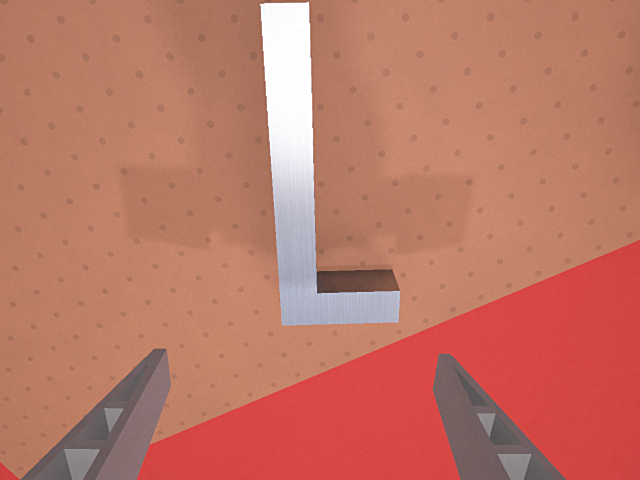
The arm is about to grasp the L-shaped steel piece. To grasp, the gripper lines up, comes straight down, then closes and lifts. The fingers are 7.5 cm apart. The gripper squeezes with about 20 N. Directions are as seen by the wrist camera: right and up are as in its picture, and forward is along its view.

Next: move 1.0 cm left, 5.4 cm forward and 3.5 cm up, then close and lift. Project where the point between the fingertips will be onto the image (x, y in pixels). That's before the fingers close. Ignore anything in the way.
[283, 243]

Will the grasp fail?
No

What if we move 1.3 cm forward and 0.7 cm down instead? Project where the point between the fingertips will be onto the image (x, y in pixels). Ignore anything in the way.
[303, 378]

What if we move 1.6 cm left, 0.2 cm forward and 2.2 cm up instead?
[249, 292]

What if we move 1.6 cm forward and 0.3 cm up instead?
[305, 346]

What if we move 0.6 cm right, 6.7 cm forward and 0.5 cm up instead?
[323, 314]
